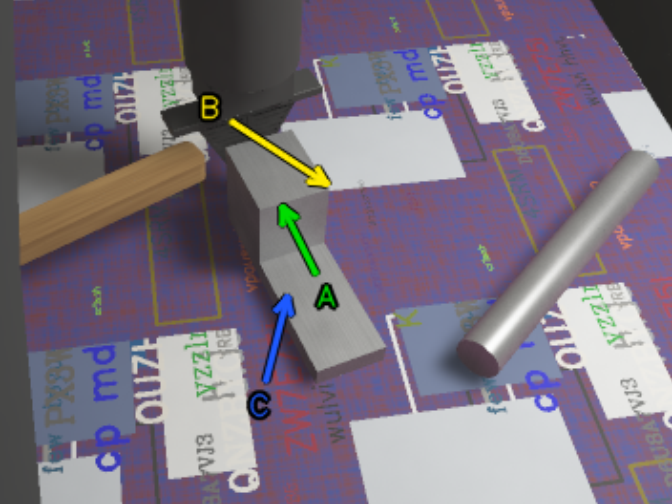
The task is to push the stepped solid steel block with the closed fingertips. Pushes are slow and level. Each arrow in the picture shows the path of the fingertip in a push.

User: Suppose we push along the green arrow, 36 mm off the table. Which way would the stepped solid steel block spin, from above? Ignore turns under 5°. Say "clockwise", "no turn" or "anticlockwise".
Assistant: no turn
